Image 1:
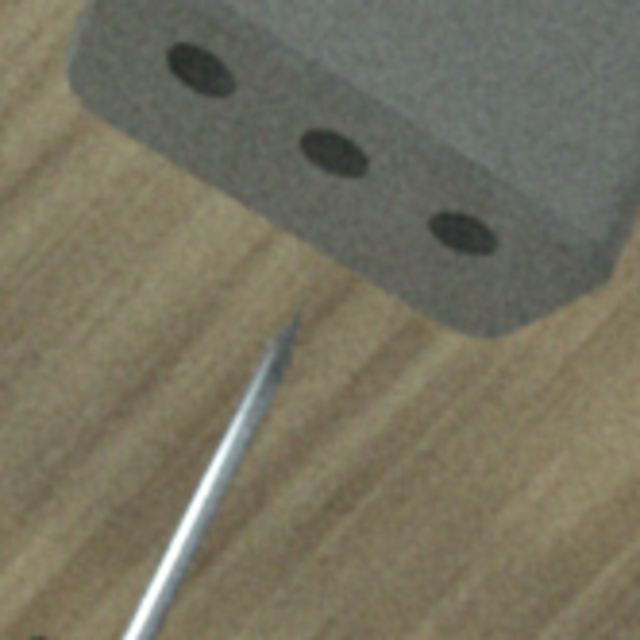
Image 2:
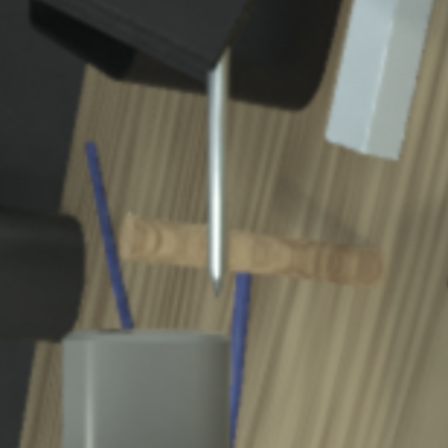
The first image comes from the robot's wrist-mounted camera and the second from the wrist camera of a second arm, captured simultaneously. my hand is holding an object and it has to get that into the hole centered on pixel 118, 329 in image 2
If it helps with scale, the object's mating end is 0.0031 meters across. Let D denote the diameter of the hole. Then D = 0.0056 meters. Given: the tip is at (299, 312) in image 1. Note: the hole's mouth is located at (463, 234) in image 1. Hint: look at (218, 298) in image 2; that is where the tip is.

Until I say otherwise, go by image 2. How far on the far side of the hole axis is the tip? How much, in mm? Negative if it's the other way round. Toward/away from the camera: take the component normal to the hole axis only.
-5.0
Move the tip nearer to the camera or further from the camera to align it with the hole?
further
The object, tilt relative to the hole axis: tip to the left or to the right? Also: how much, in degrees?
0 deg
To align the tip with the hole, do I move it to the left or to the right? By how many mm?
left, 15.1 mm
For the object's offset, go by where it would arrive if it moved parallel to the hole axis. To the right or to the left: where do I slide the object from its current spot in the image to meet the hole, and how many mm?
To the left, 15.1 mm
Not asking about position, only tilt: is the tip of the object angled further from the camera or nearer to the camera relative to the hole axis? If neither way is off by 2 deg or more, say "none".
none
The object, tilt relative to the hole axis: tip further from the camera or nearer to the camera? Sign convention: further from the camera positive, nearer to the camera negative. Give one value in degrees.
0
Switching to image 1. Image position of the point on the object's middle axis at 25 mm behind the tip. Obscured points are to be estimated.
(167, 579)
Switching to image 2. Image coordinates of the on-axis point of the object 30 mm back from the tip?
(218, 101)
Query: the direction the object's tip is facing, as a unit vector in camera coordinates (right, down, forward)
[-0.01, 1.00, 0.03]
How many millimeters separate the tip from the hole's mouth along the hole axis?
4.9 mm
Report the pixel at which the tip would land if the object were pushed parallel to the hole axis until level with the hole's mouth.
(217, 330)
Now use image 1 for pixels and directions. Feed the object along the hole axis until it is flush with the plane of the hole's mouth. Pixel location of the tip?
(324, 261)
